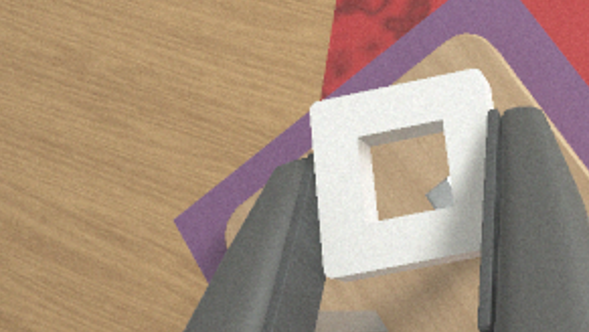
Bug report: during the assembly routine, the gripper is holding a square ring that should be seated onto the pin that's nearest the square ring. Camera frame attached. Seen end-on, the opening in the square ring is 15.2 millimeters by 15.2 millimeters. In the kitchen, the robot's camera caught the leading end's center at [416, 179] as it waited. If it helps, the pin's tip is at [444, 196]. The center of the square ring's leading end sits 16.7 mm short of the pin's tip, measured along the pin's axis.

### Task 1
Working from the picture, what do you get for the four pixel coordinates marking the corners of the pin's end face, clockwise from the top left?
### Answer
[427, 194], [447, 179], [460, 199], [441, 214]
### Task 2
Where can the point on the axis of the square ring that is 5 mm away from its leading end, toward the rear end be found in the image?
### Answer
[407, 173]
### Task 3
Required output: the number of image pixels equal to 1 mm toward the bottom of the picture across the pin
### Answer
5.2
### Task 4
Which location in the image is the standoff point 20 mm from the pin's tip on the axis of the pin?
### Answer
[403, 181]
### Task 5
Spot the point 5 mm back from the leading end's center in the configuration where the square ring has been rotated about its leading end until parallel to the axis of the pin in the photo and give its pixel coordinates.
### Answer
[404, 175]
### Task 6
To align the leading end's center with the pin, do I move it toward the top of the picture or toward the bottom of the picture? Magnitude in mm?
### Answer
Down, 1.1 mm
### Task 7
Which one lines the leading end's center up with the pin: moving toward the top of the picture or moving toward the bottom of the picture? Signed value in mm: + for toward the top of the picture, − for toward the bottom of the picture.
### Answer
-1.1
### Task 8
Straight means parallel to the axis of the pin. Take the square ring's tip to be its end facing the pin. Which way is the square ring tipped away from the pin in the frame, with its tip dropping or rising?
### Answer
dropping
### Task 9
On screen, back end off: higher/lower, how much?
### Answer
Higher, 5°
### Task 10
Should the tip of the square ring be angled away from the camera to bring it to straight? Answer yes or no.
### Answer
no
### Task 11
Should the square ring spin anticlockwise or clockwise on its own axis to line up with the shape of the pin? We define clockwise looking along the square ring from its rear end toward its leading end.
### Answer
Anticlockwise
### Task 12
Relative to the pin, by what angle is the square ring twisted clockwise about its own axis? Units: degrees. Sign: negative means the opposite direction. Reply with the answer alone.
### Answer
+26
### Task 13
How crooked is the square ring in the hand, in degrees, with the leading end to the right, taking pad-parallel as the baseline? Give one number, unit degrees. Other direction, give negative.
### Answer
-6
